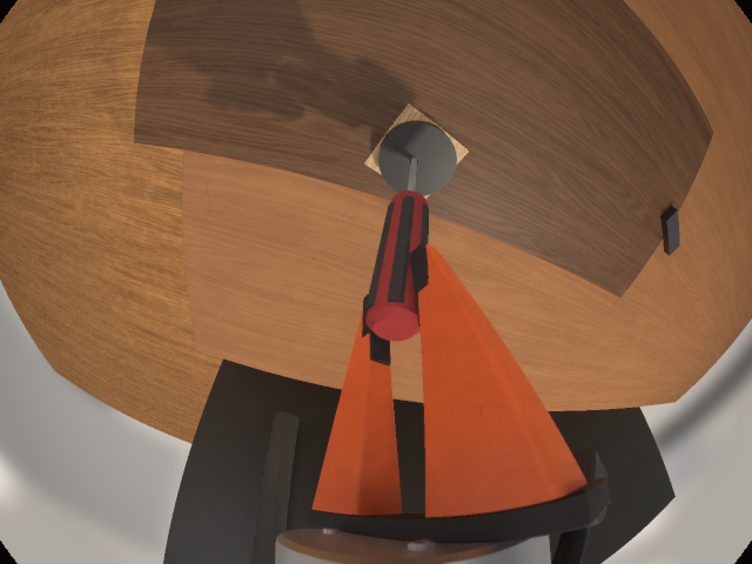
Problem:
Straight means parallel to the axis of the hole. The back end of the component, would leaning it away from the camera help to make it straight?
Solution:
No
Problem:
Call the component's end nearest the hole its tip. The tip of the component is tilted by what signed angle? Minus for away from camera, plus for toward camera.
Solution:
+5°
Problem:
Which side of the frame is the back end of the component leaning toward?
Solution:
Left
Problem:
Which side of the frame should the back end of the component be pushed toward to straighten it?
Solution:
Right
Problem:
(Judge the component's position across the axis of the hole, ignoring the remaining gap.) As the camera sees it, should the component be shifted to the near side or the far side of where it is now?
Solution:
the far side
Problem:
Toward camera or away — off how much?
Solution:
1.6 mm toward the camera.
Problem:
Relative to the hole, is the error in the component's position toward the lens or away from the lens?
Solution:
Toward the lens
